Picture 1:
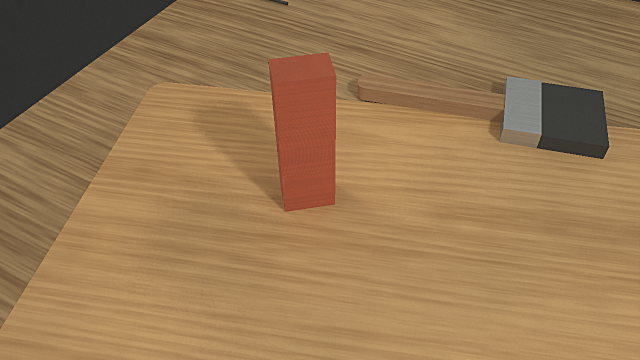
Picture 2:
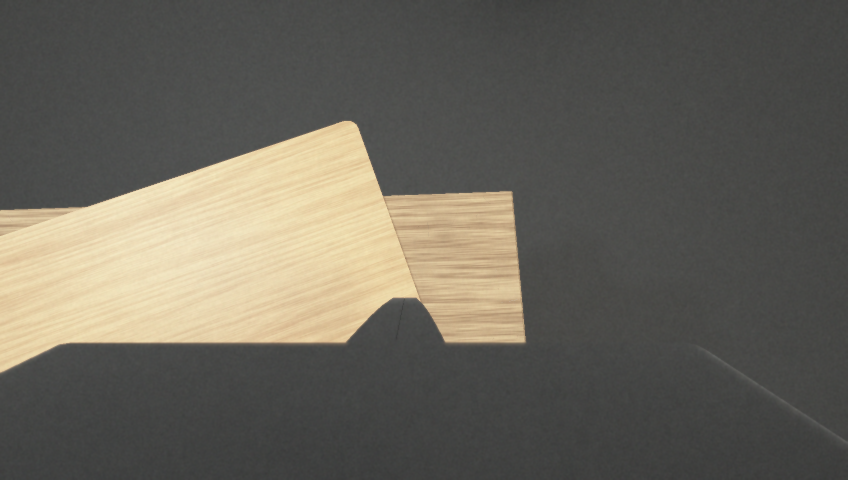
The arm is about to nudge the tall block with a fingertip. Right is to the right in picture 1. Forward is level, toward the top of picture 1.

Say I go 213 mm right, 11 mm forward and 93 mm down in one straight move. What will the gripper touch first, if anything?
Nothing
